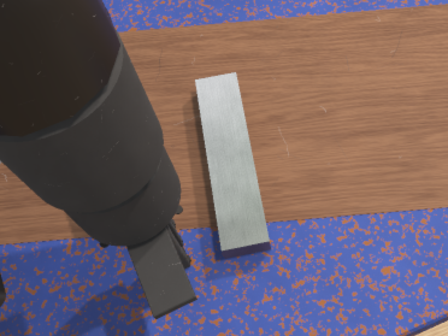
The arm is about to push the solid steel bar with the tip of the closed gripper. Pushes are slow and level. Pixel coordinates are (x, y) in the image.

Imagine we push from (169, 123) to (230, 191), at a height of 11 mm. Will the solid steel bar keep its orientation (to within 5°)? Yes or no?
No
